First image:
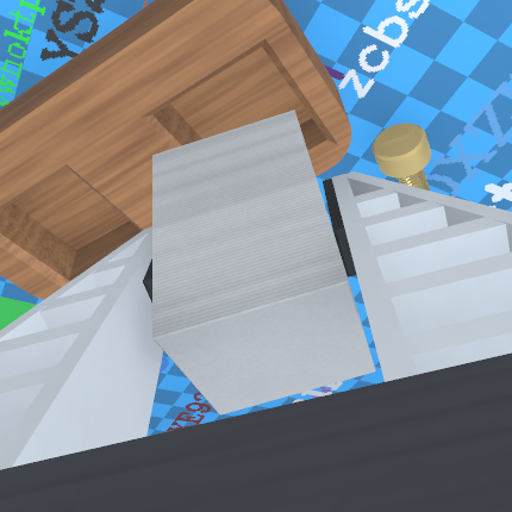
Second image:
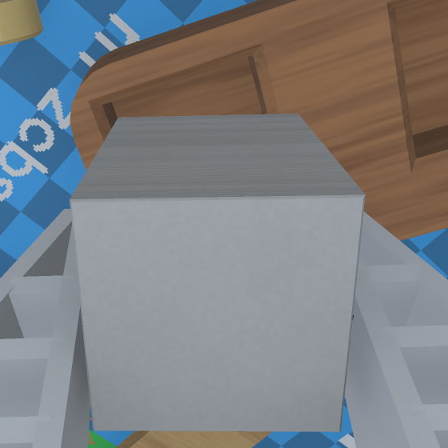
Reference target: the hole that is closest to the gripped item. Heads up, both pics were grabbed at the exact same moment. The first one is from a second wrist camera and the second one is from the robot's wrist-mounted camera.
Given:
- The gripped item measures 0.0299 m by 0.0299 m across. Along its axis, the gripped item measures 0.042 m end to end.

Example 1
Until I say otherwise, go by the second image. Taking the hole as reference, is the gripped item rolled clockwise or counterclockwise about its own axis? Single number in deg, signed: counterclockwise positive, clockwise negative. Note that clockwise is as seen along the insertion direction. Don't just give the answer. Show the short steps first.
Across its leading end, its midline runs from (123,201) to (293,198)
Matched to the hole, that would run from (128,222) to (290,175)
So it's rolled about 16° clockwise
Answer: -16
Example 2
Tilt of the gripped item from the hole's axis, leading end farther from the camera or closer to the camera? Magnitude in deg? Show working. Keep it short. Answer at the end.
If it were straight, the gripped item would be seen about 24° from end-on
It's seen about 19° from end-on
Its rear end leans 24 - 19 = 5° closer to the camera, so its leading end points farther from the camera
Answer: 5° farther
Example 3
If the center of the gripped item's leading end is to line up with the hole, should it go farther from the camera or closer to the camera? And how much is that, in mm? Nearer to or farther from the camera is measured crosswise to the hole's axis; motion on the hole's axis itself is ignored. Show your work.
The second image: leading end at (207,199), hole at (199,155)
The first image: leading end at (245,182), hole at (243,132)
Let g be the gap along the axis, d the offset away from the second image's camera, and s the offset to the right in the second image
s ≈ 0.2 mm
In the second image it looks 7.9 mm out along the axis: 0.33 g + 0.94 d = 7.9
In the first image it looks 10.9 mm out along the axis: 0.57 g - 0.76 d + 0.32 s = 10.9
Solving: g = 20.6 mm, d = 1.2 mm
Answer: 1.2 mm closer
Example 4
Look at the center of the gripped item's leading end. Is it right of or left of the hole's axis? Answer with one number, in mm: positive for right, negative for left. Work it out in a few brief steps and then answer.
Leading end at (207,199), hole at (199,155)
Gap along the axis ≈ 20.6 mm
Pushed straight in, it lands at (200,160)
Its miss has a component of 0.8 px right
Scale that way ≈ 4.83 px/mm
Offset = 0.8 / 4.83 = 0.2 mm
Answer: 0.2
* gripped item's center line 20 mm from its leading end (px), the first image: (257,253)
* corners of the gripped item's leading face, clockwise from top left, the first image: (152,154), (294,108), (324,206), (204,243)
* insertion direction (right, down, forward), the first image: [-0.09, -0.65, 0.76]
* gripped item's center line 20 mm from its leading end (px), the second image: (210,245)
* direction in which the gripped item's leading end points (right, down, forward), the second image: [0.04, -0.39, 0.92]
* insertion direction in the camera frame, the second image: [-0.01, -0.45, 0.89]
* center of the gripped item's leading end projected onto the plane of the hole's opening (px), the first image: (240,129)
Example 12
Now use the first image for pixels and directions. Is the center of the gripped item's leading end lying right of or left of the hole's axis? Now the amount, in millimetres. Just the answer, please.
0.6 mm left
